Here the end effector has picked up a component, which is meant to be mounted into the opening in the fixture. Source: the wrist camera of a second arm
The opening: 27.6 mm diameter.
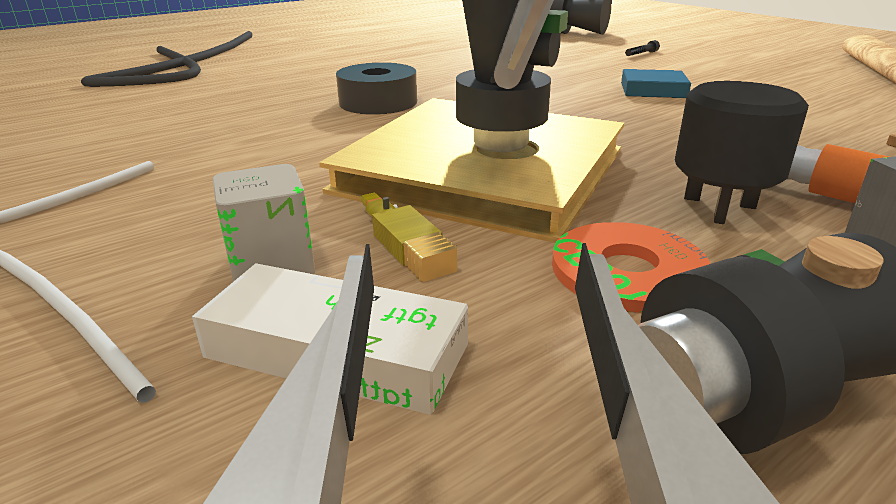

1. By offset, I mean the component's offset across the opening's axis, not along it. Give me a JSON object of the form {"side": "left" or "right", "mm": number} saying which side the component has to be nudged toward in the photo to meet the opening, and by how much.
{"side": "right", "mm": 3}
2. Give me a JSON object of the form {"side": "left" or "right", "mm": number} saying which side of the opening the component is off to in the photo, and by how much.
{"side": "left", "mm": 3}
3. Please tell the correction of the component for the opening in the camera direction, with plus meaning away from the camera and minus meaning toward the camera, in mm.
-4 mm
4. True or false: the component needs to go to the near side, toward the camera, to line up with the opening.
True
